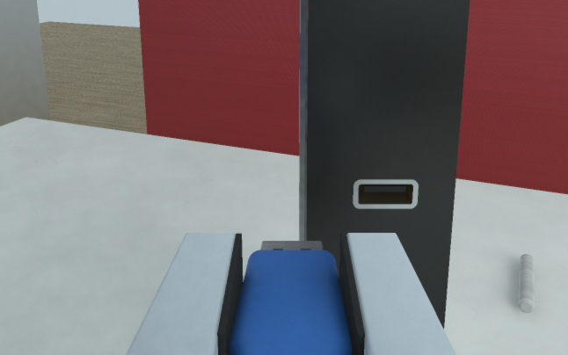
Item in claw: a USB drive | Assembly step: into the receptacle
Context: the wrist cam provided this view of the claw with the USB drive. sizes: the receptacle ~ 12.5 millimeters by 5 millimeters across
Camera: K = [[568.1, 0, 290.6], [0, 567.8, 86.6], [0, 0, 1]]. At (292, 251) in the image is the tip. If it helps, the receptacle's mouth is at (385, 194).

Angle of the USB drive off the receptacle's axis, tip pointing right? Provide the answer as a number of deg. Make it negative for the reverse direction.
-1.6
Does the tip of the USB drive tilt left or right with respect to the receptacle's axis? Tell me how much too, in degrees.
1.6 degrees left
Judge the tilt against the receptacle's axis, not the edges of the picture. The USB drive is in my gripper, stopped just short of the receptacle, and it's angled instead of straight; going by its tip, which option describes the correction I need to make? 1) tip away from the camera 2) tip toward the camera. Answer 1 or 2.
2
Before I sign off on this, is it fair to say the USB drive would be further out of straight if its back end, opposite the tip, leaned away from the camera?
No
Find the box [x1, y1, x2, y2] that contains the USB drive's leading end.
[261, 240, 322, 262]
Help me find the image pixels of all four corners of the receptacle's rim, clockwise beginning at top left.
(358, 184), (413, 184), (412, 204), (357, 204)
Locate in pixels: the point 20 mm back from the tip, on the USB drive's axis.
(291, 294)
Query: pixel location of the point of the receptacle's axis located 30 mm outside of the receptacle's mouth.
(412, 267)
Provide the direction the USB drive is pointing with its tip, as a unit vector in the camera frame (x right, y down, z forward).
[0.01, -0.07, 1.00]
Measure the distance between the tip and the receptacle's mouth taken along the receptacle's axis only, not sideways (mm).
18.4
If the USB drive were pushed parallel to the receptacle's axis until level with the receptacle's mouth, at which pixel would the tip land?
(291, 209)
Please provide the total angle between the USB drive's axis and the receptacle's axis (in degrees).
10.7
